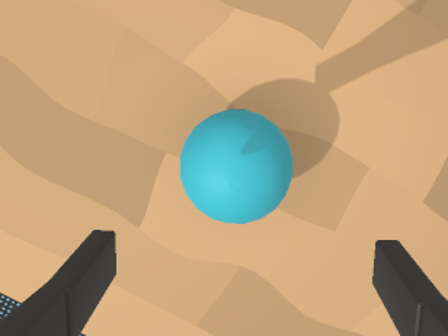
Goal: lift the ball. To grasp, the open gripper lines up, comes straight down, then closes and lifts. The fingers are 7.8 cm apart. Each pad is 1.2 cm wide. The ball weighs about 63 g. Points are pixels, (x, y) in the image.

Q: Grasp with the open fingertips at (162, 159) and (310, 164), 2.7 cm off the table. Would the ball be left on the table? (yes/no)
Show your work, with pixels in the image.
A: Way in: clear.
The fingers overlap it by 3.2 cm from their tips.
Width at the pads: 5.8 cm
Once gripped, the pads press on it head-on.
Weight: about 63 g
Center of mass: (236, 165), 0.1 cm horizontally from the middle of where it's gripped
The pads can hold that.
Answer: no
